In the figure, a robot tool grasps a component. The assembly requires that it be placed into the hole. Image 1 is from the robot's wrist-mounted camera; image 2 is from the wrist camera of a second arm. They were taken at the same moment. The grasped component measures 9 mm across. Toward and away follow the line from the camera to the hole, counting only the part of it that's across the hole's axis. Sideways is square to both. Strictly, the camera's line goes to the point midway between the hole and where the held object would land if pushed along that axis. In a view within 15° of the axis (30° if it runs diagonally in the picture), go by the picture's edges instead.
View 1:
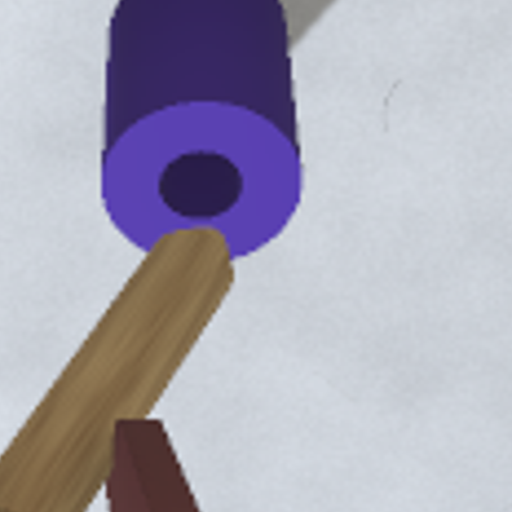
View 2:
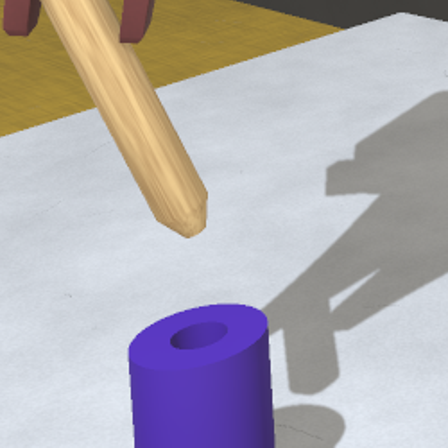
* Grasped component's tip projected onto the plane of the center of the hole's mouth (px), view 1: (206, 154)
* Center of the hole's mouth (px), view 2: (199, 335)
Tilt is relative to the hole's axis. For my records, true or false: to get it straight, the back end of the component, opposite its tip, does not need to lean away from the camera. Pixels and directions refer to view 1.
False
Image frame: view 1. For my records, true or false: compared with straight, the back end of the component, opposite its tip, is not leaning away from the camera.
True
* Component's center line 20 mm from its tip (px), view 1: (140, 342)
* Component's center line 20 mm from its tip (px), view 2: (144, 134)
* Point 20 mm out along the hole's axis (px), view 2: (192, 226)
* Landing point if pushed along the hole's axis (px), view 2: (201, 323)
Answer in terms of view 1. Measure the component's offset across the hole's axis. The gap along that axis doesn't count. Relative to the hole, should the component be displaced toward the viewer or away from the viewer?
Away from the viewer
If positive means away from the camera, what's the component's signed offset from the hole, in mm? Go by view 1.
-4.2 mm
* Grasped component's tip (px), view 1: (209, 242)
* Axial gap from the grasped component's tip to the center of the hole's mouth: 17.2 mm
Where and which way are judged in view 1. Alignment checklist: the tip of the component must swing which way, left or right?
left
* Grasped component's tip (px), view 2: (195, 231)
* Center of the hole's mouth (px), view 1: (200, 185)
